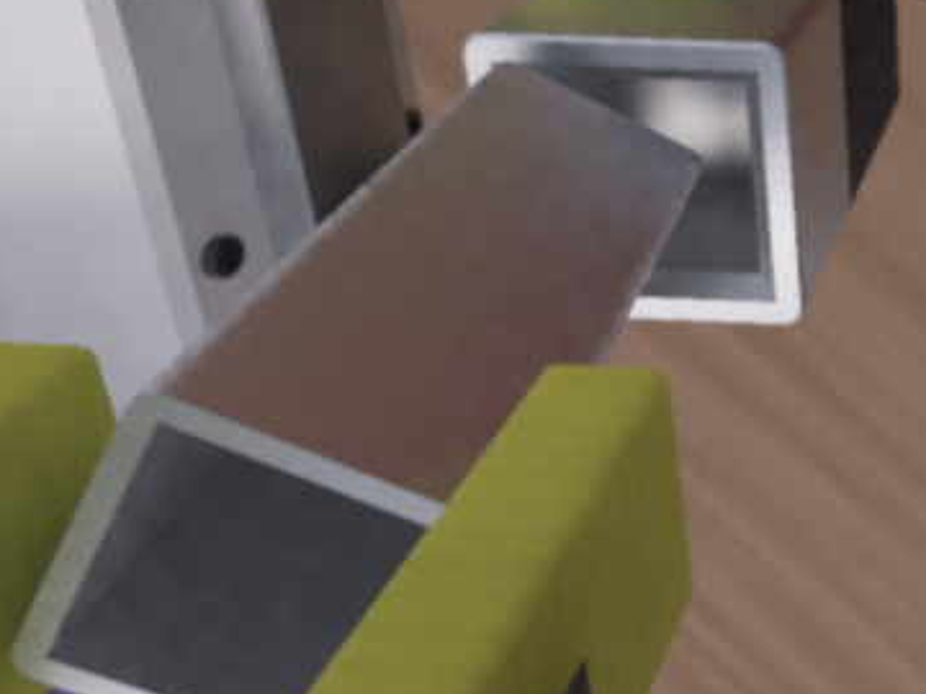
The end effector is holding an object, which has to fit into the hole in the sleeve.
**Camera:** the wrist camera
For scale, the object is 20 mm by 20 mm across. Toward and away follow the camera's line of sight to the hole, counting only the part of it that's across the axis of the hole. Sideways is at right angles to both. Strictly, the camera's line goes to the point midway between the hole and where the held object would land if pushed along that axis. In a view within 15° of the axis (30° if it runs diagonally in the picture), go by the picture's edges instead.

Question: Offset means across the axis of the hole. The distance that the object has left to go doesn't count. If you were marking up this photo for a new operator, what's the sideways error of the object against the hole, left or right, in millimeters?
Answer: Left, 5.1 mm
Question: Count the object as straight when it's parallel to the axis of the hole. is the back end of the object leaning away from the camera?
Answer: no
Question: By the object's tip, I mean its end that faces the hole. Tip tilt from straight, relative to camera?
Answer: 7° away from the camera.
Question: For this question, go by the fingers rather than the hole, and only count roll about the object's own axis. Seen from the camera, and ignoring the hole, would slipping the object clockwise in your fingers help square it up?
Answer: No
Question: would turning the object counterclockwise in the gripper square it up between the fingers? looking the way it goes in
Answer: yes
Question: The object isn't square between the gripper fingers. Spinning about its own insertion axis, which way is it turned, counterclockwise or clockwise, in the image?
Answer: clockwise
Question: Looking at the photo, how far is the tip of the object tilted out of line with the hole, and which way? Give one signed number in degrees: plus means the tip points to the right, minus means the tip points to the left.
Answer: -4°
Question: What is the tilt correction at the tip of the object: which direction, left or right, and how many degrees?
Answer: Right, 4°
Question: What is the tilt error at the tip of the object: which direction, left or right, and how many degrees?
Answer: Left, 4°
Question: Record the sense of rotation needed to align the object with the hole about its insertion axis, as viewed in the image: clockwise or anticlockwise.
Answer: anticlockwise
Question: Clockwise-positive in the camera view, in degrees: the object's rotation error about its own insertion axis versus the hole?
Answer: 31°
